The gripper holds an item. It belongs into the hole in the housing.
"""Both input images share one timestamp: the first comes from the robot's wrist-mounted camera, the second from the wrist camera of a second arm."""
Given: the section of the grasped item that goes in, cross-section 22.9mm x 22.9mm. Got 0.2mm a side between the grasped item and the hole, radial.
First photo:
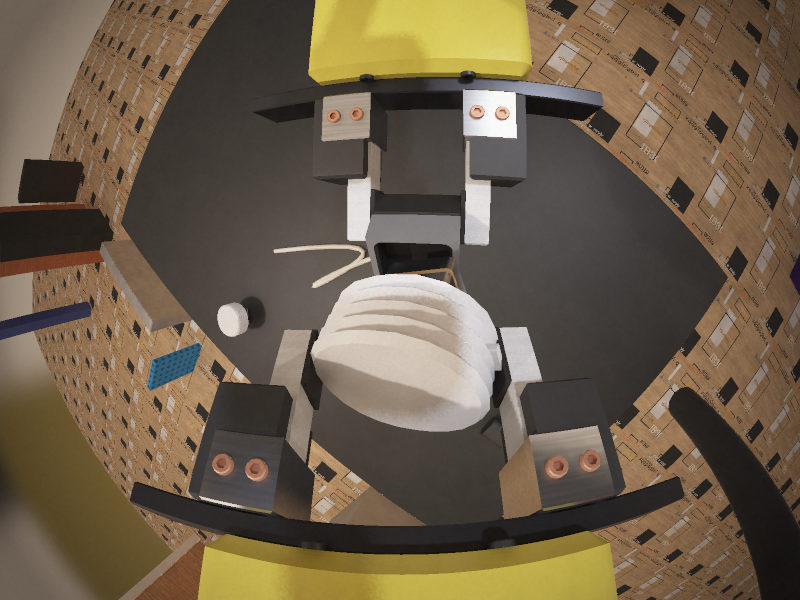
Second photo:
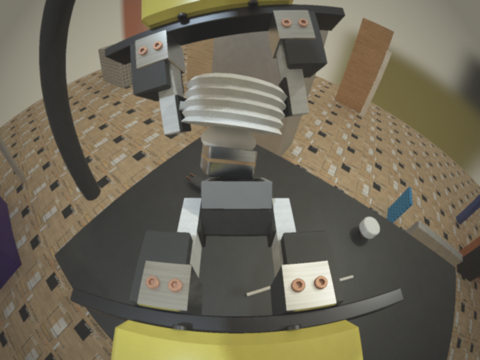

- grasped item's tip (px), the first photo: (431, 284)
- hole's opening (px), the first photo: (414, 269)
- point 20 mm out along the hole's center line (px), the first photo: (407, 319)
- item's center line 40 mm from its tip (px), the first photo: (398, 386)
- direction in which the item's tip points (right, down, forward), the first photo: [0.28, -0.71, 0.65]
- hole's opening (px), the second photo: (236, 179)
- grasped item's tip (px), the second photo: (224, 173)
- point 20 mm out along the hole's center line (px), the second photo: (236, 137)
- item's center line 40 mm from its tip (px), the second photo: (235, 93)
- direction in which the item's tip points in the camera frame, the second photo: [-0.14, 0.97, 0.21]
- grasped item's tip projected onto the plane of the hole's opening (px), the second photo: (224, 178)
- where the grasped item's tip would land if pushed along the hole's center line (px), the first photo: (432, 277)

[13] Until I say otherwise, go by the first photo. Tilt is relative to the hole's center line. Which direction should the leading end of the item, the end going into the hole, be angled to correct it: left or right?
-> left

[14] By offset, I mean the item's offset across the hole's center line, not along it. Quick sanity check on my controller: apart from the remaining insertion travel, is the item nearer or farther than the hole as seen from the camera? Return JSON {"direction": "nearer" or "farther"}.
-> {"direction": "farther"}

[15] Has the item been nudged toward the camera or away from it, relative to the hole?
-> Away from it

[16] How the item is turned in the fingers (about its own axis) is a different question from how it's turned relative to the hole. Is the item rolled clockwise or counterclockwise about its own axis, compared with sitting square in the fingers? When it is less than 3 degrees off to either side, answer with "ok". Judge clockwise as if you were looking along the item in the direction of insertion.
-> counterclockwise

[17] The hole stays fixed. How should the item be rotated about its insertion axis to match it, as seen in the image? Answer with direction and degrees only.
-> clockwise 18 degrees

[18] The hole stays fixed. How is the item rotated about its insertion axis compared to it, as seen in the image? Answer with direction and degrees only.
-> counterclockwise 18 degrees

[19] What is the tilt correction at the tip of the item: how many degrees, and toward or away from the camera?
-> 7° toward the camera

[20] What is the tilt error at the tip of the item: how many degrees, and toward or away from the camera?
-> 7° away from the camera
